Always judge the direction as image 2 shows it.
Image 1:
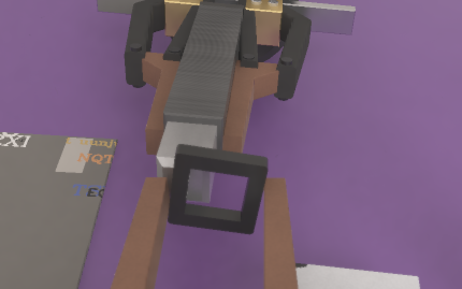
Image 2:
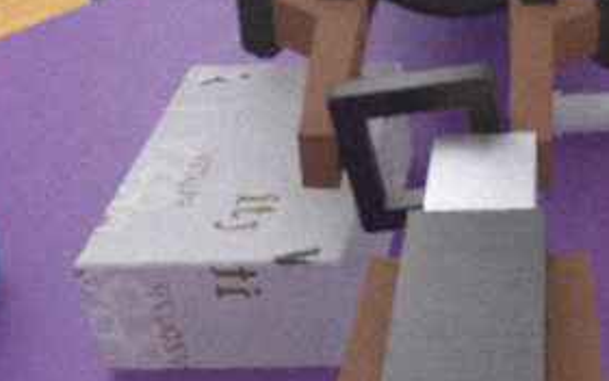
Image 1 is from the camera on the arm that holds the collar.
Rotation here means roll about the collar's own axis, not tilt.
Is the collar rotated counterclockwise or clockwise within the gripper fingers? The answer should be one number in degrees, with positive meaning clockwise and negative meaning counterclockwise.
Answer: -10

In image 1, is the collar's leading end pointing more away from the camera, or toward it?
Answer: Away
